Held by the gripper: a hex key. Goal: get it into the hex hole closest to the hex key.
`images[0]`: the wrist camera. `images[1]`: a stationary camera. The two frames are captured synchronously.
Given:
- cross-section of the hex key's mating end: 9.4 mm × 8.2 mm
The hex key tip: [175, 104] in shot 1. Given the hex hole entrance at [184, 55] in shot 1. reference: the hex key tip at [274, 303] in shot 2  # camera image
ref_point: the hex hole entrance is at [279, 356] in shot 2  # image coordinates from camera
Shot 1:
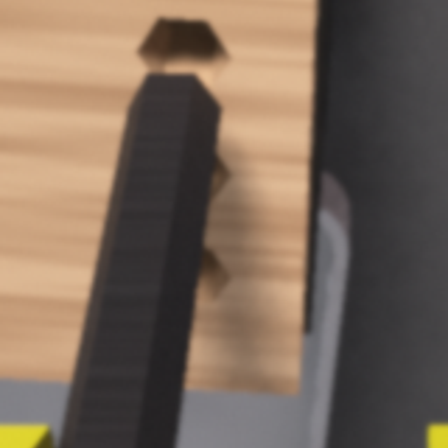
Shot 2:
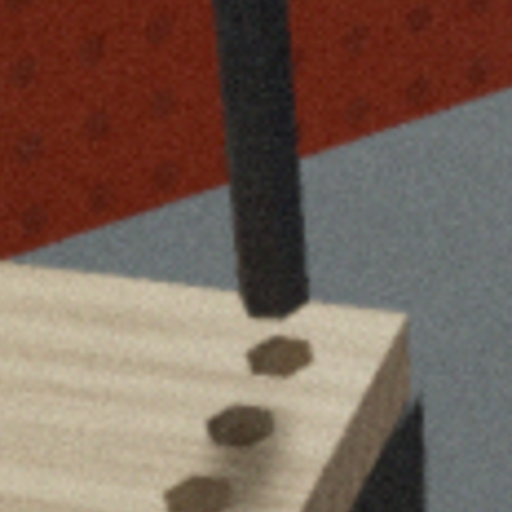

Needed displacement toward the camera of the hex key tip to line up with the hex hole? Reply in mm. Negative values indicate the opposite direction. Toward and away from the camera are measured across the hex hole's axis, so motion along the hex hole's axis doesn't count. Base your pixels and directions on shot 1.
+0.2
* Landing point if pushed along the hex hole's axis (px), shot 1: [184, 56]

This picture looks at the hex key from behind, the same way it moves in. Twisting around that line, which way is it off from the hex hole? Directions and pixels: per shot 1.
Counterclockwise.

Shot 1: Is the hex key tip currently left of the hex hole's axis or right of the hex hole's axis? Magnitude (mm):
0.0 mm
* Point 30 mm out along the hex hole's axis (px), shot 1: [150, 240]
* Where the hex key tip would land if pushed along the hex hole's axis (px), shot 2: [279, 357]
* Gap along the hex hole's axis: 8.4 mm
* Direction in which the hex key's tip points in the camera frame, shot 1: [-0.01, -0.72, 0.69]
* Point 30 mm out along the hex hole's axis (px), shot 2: [261, 159]
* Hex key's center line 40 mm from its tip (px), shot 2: [252, 27]

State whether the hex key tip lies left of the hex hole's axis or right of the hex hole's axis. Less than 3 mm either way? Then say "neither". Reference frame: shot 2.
neither
